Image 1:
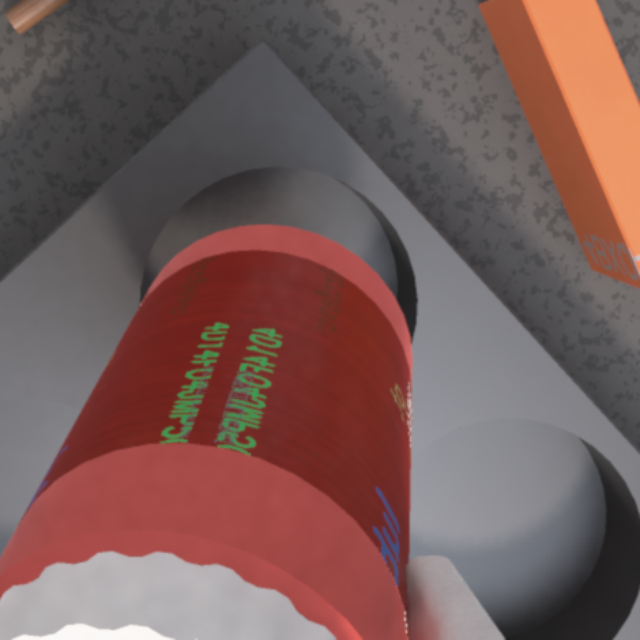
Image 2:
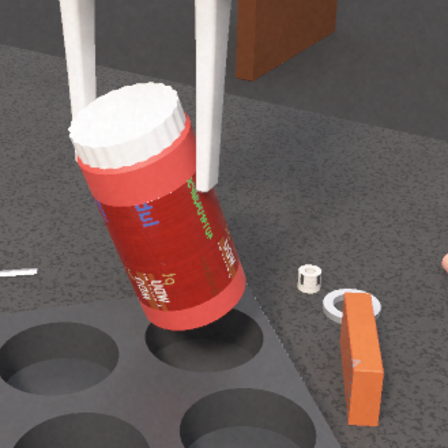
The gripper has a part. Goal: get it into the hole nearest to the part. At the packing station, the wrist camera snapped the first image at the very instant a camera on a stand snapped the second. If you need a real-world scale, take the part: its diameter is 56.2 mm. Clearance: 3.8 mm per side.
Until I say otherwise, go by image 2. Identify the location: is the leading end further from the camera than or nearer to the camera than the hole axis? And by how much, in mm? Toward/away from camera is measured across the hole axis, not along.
nearer, 2.0 mm
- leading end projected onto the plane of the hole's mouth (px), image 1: x=262, y=323
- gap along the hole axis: 27.5 mm
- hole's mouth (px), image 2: x=204, y=336
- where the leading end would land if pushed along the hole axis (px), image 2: x=194, y=338

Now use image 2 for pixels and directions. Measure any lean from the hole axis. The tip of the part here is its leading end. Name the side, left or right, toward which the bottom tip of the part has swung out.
right

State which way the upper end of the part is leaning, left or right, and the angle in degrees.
Left, 17.3 degrees
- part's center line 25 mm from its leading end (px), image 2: x=180, y=258
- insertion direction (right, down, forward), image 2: [0.00, 0.90, 0.44]
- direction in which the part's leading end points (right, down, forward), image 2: [0.29, 0.79, 0.54]
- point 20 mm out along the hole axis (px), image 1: x=286, y=322
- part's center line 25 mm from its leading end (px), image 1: x=255, y=411
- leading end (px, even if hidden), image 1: x=272, y=349
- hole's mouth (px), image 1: x=278, y=305

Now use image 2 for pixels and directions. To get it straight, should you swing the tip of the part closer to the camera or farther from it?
closer

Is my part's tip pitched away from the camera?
Yes.
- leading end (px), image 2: x=195, y=294

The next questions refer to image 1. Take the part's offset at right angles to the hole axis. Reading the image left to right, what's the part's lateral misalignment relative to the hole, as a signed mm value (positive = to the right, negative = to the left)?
-3.6 mm

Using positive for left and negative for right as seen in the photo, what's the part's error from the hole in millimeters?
+3.6 mm
